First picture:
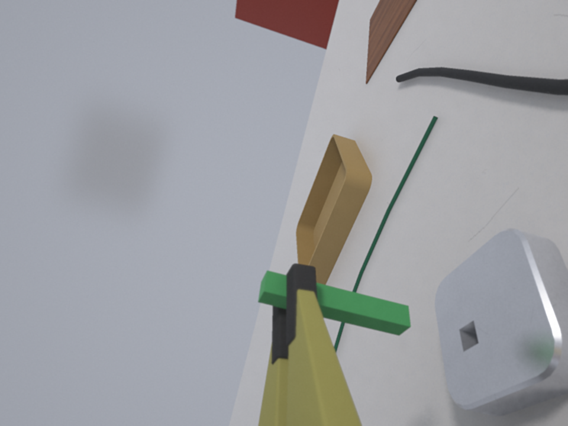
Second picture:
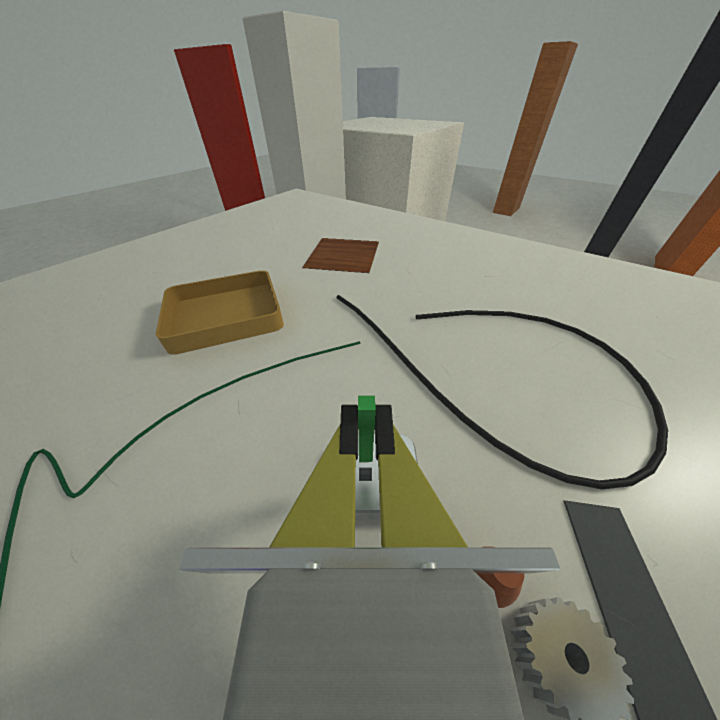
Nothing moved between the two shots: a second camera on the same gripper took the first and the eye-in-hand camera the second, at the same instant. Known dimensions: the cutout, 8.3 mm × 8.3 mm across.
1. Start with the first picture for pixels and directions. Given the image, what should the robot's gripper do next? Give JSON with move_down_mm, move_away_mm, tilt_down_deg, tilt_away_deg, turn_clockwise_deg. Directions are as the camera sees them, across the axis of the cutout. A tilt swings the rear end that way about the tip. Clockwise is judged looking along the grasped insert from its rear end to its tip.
{"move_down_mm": -0.1, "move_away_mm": 0.1, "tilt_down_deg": 0, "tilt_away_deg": 0, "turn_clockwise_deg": 0}

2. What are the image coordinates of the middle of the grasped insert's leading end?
[403, 320]

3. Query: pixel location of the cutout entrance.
[468, 336]

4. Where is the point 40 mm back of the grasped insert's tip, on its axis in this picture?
[291, 293]

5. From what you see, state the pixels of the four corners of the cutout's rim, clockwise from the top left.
[459, 329], [473, 320], [478, 343], [463, 351]

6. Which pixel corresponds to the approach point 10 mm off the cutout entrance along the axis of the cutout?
[442, 329]

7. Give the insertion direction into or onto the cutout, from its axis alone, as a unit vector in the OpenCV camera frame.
[0.95, 0.26, 0.16]

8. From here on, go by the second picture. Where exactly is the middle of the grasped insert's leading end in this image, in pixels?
[365, 455]

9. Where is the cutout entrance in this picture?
[365, 474]

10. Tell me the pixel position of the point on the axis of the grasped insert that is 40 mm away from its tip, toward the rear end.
[366, 415]

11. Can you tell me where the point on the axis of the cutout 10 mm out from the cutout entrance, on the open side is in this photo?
[365, 467]

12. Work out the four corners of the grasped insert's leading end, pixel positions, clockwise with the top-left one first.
[358, 449], [372, 449], [372, 462], [358, 462]

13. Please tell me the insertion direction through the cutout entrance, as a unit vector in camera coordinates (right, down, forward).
[0.01, 0.71, 0.71]

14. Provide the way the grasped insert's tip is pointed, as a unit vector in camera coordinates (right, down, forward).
[0.01, 0.71, 0.71]

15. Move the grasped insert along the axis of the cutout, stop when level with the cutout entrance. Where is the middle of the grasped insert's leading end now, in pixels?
[365, 474]

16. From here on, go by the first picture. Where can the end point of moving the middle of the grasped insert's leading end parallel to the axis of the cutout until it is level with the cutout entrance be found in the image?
[468, 336]
